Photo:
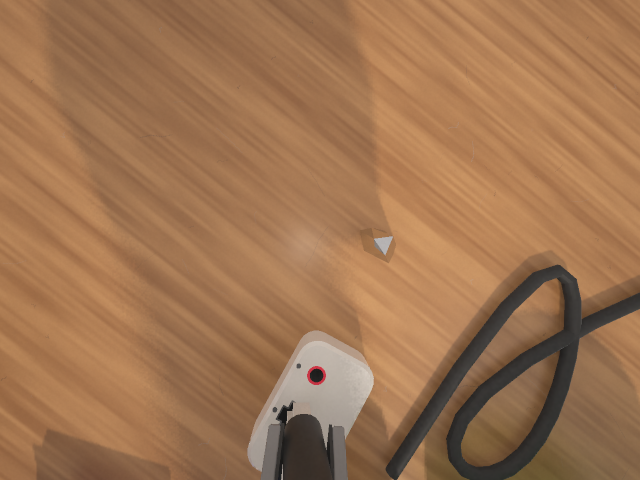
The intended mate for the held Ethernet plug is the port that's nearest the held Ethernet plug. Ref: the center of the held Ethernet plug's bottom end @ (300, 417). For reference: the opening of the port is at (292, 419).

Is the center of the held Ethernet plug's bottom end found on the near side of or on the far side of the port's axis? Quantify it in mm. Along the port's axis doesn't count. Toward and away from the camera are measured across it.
2.2 mm to the near side
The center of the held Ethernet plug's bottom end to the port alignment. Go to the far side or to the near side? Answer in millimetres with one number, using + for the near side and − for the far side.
-2.2
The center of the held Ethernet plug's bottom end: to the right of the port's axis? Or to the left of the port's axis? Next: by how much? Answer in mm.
3.1 mm right
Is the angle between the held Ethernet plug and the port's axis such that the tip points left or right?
Left
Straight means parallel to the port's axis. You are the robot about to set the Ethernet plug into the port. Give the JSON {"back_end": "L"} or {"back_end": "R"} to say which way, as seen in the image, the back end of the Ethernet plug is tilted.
{"back_end": "R"}
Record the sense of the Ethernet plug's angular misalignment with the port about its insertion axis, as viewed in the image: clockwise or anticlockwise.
anticlockwise
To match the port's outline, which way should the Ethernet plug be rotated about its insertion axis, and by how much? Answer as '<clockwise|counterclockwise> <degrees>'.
clockwise 27
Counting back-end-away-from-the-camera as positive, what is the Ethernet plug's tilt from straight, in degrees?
-3 degrees
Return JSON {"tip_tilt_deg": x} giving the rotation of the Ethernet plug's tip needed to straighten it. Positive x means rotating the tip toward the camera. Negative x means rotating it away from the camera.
{"tip_tilt_deg": 3}
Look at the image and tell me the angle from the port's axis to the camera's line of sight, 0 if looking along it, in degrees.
30
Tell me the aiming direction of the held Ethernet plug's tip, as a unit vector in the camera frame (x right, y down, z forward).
[-0.12, 0.08, 0.99]
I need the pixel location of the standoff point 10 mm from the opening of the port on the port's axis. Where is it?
(291, 434)
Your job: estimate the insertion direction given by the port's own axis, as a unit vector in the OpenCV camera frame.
[-0.05, 0.02, 1.00]
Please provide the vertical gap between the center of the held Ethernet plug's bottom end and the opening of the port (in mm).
2.4
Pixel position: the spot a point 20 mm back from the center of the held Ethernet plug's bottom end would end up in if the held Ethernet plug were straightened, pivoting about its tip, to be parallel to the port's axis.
(299, 451)
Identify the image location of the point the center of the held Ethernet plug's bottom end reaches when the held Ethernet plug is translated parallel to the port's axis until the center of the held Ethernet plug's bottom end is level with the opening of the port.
(300, 413)
